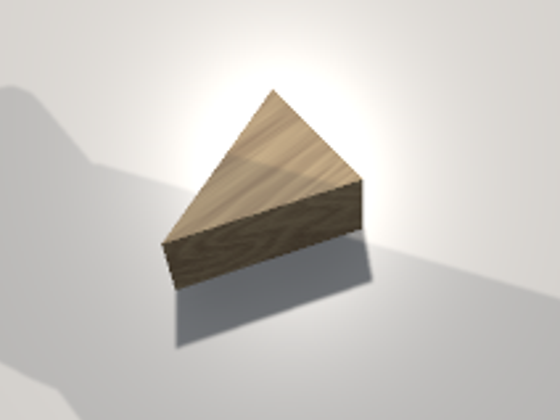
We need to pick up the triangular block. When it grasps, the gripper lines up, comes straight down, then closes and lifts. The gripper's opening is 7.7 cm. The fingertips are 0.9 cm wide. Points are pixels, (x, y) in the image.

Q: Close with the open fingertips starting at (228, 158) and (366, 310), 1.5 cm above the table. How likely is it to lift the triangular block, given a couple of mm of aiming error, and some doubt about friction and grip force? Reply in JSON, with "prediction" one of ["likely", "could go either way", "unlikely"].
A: {"prediction": "likely"}
